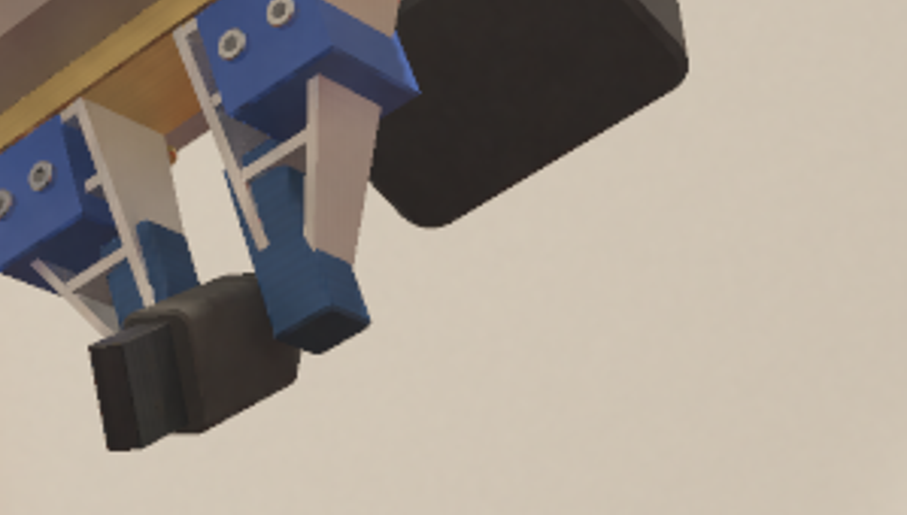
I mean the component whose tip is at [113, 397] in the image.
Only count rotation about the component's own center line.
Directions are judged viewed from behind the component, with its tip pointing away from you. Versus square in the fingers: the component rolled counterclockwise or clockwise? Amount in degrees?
23° counterclockwise
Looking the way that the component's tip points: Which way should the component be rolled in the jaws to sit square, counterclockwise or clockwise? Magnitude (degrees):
23° clockwise
